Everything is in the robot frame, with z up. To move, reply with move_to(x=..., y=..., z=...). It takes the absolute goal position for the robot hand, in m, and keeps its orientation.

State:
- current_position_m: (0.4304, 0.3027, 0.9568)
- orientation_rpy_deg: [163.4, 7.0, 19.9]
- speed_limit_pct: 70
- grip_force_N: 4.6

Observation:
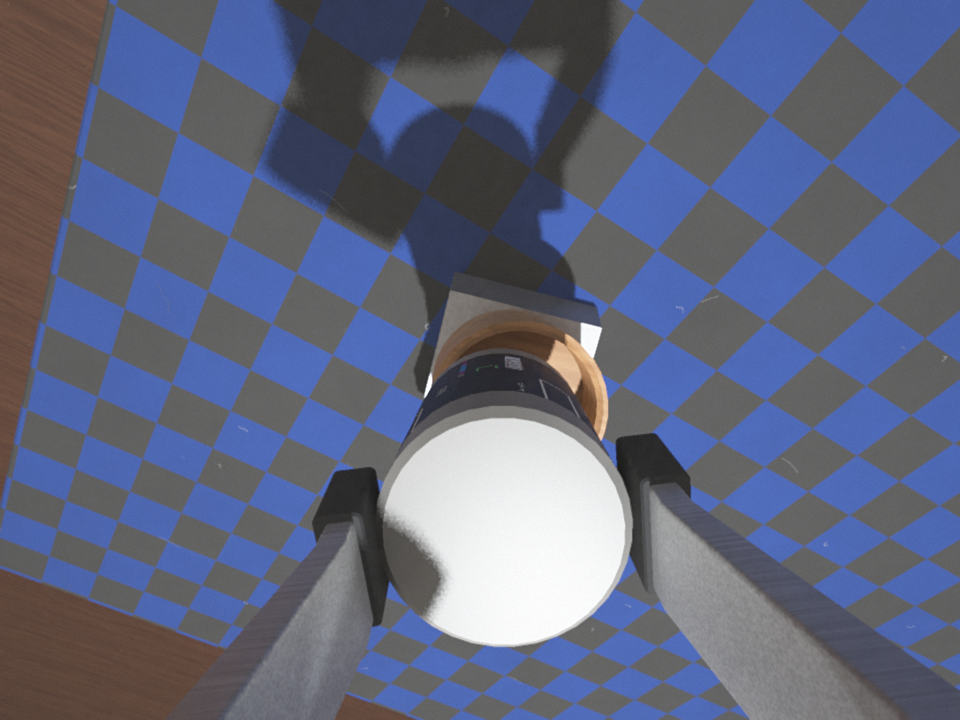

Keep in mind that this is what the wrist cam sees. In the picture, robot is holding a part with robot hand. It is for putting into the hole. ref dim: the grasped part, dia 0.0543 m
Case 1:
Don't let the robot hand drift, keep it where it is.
move_to(x=0.4304, y=0.3027, z=0.9568)
